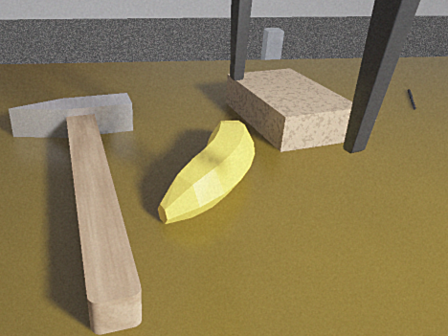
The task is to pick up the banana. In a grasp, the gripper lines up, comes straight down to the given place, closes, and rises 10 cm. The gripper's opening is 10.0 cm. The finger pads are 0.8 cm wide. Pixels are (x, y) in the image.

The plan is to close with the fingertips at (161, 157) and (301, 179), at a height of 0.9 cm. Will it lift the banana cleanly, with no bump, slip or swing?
Yes.
